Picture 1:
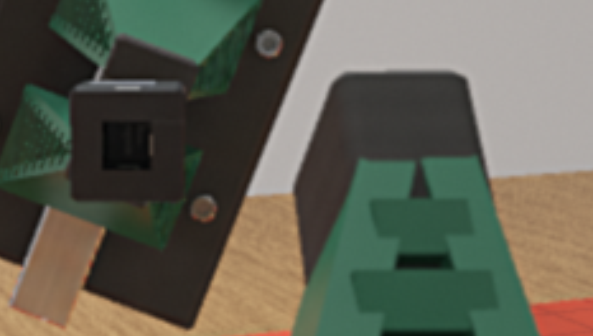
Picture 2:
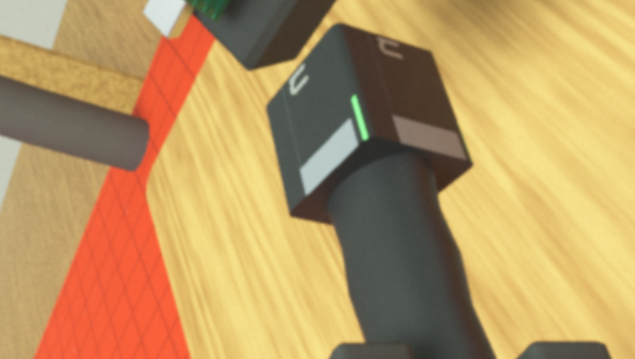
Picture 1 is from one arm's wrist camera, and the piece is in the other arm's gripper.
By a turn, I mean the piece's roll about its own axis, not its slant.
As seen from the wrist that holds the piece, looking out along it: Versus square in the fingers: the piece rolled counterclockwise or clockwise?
Clockwise
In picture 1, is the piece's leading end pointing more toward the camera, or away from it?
Toward
